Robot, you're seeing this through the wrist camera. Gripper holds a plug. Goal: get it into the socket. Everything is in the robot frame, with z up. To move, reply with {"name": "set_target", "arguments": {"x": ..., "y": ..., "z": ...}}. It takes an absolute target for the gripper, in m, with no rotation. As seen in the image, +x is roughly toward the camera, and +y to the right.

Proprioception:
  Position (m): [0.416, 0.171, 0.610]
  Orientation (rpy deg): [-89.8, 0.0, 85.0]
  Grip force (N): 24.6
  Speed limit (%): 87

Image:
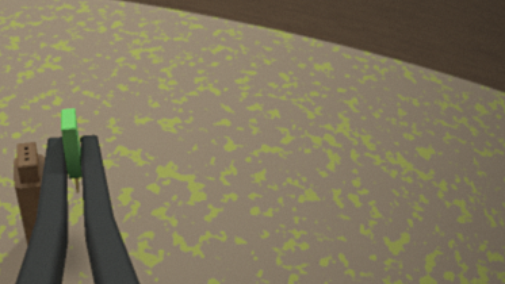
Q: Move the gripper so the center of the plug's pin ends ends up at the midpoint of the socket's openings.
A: {"name": "set_target", "arguments": {"x": 0.396, "y": 0.157, "z": 0.606}}
